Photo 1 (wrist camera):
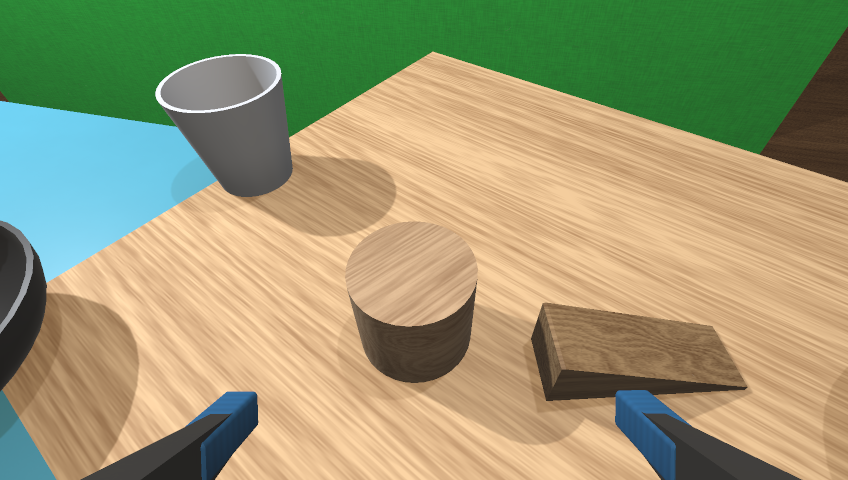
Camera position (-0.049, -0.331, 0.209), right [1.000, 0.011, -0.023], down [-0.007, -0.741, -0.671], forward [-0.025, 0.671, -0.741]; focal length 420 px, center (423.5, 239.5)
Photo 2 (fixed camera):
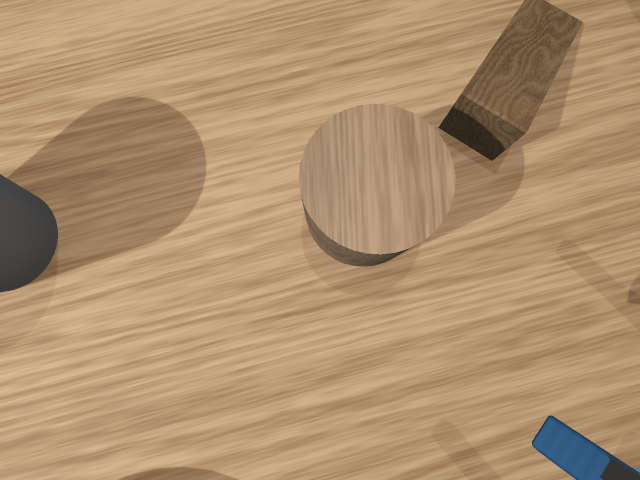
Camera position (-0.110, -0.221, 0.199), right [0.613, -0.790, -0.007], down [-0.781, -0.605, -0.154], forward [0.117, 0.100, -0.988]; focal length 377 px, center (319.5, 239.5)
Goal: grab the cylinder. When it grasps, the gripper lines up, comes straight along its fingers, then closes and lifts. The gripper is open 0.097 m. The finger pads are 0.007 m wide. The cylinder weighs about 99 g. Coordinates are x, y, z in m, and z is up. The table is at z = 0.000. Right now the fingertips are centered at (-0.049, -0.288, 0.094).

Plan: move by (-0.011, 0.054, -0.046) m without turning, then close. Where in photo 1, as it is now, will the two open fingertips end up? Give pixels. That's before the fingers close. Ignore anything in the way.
(300, 325) and (520, 323)

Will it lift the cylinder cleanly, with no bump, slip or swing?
No

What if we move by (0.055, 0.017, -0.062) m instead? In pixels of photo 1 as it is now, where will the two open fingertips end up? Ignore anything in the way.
(451, 424) and (693, 424)

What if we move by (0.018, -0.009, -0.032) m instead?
(337, 473) and (647, 474)

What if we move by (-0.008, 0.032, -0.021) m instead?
(279, 342) and (547, 341)

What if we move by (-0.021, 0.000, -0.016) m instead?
(205, 427) and (526, 427)
